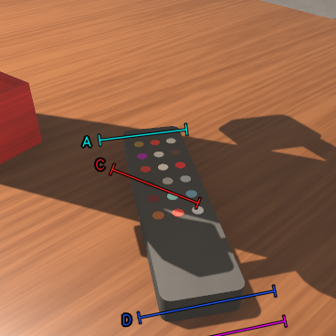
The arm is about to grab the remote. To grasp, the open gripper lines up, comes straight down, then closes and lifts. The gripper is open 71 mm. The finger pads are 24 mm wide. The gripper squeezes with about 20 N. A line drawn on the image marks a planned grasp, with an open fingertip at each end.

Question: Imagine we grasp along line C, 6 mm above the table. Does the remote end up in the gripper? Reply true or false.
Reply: false
